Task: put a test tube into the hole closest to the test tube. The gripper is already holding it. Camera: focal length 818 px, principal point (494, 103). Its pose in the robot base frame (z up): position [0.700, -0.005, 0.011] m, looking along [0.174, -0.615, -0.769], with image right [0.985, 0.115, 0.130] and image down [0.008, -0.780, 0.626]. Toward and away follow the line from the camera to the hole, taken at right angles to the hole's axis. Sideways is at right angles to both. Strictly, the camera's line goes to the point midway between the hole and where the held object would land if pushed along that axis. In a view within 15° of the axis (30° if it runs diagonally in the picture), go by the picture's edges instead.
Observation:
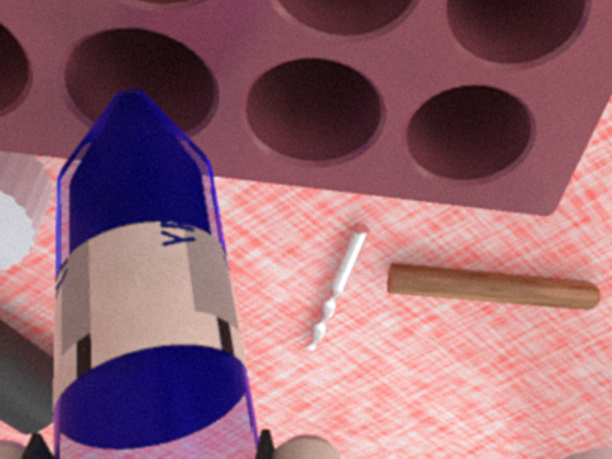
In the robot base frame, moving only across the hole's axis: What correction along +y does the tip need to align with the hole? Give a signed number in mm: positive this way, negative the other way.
2
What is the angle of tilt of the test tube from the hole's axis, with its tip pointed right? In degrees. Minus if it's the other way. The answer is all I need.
-13.7
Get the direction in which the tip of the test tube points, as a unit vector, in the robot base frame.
[-0.24, 0.04, -0.97]
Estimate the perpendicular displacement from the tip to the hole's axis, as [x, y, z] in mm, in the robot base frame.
[2.0, 2.2, 0.0]
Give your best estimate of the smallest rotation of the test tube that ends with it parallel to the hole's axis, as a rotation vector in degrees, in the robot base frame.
[-2, -14, 0]
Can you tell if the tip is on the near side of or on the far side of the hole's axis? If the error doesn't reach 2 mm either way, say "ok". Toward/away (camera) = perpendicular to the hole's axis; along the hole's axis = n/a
far side
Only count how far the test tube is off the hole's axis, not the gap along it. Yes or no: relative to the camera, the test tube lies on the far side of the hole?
Yes
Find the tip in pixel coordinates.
(130, 100)
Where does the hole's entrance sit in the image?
(140, 90)
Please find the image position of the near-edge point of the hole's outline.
(158, 36)
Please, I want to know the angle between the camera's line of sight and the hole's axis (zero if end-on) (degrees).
39.9
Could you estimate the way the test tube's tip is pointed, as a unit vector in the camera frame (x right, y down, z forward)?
[-0.36, -0.64, 0.68]
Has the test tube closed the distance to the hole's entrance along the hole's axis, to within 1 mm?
yes
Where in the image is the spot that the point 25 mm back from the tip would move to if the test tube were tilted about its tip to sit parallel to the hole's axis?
(102, 183)
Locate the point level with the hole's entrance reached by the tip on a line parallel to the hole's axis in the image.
(131, 97)
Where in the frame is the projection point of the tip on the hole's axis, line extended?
(139, 92)
